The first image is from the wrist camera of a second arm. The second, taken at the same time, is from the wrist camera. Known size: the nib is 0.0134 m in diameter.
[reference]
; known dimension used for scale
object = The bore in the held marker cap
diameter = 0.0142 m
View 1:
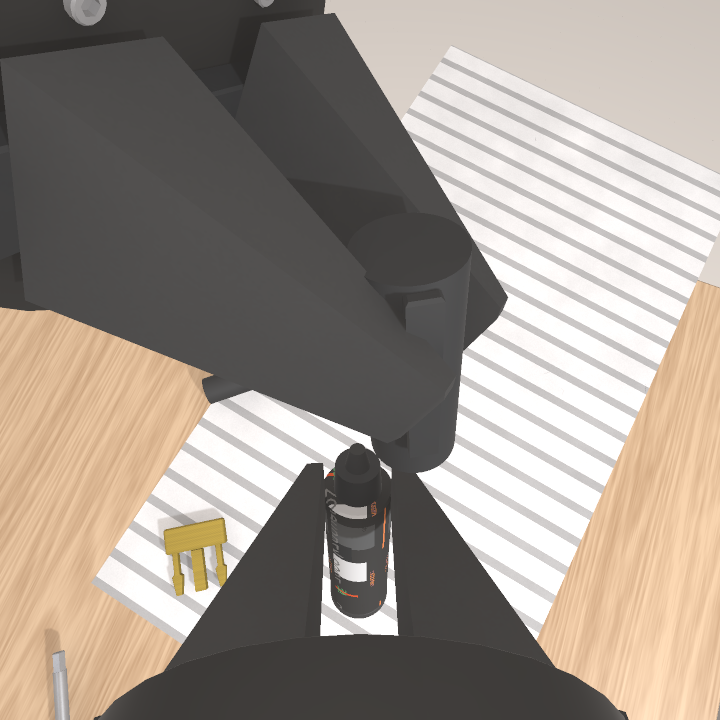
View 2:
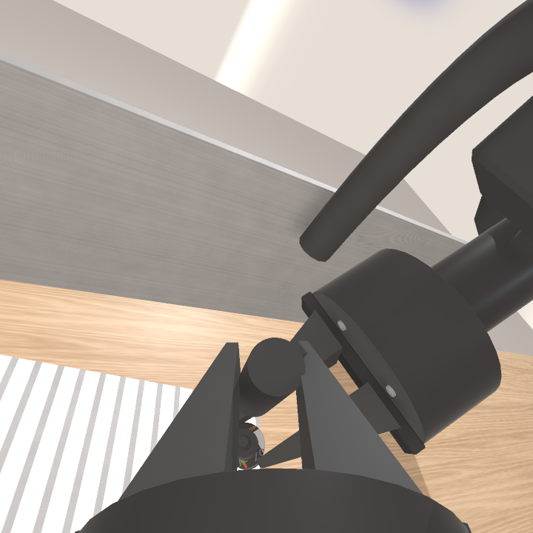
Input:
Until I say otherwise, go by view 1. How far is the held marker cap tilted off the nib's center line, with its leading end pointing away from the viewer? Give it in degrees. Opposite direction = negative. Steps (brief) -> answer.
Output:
If it were straight, the held marker cap would be seen about 41° from end-on
It's seen about 34° from end-on
Its back end leans 41 - 34 = 7° toward the viewer, so its leading end points away from the viewer
=> 7

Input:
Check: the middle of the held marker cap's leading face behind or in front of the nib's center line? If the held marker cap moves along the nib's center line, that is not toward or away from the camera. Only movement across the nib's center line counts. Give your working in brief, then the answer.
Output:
Leading end at [412, 436], nib at [357, 449]
Gap along the axis ≈ 18.7 mm
Pushed straight on, it lands at [407, 489]
Its miss has a component of 37.5 px toward the viewer
Scale that way ≈ 3.27 px/mm
Offset = 37.5 / 3.27 = 11.5 mm
=> In front

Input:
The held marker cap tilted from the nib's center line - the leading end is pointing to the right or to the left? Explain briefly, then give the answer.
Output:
Leading end at [412, 436]
30 mm back along its center line: [410, 337]
If it were straight, that would be at [423, 322]
The difference has a component of 13.6 px to the left
At about 5.85 px/mm, that's 13.6 / 5.85 = 2.3 mm
Its back end leans asin(2.3 / 30) = 4° that way, so its leading end points to the right
=> Right
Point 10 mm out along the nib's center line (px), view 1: [357, 422]
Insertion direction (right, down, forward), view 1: [0.01, 0.76, 0.66]
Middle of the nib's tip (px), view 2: [243, 441]
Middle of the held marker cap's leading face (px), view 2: [253, 394]
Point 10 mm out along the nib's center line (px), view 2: [242, 439]
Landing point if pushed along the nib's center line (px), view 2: [254, 402]

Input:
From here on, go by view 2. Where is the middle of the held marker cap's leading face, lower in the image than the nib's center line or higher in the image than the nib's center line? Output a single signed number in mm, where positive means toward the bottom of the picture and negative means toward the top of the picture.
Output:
-16.5

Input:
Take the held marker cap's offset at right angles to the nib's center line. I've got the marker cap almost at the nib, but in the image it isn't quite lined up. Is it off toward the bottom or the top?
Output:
top
